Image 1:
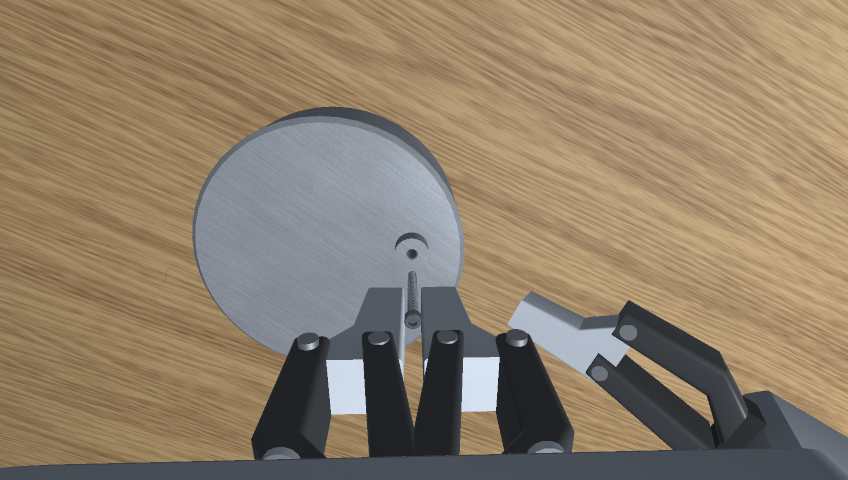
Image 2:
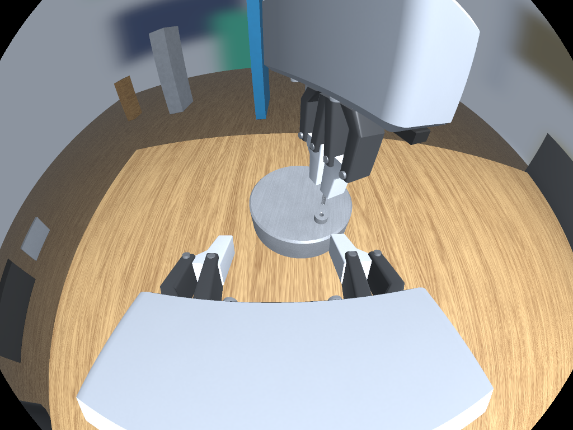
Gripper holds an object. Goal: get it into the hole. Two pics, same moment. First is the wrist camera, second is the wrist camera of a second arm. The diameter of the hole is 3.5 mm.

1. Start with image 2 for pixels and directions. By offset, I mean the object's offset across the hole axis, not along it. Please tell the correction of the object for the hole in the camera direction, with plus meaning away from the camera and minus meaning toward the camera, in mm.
+1 mm
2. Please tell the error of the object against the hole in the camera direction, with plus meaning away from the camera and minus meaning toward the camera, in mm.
-1 mm
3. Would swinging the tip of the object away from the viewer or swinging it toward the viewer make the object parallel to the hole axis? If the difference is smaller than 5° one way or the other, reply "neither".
neither
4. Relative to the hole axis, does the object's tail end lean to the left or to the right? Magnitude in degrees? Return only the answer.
Left, 1°
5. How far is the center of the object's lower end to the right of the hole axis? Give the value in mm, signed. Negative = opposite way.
0
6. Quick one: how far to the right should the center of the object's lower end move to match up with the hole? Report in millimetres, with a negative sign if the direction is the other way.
0
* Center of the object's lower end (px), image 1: (412, 274)
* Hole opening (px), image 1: (411, 254)
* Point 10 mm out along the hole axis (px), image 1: (411, 266)
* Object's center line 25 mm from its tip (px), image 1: (412, 316)
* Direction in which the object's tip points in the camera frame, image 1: [-0.03, -0.39, 0.92]
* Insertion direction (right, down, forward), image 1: [-0.03, -0.38, 0.93]
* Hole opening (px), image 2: (321, 214)
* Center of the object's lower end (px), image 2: (323, 203)
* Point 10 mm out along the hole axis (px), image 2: (323, 206)
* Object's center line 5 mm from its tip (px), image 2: (323, 199)
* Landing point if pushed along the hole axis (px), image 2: (320, 214)
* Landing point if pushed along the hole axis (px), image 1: (412, 256)
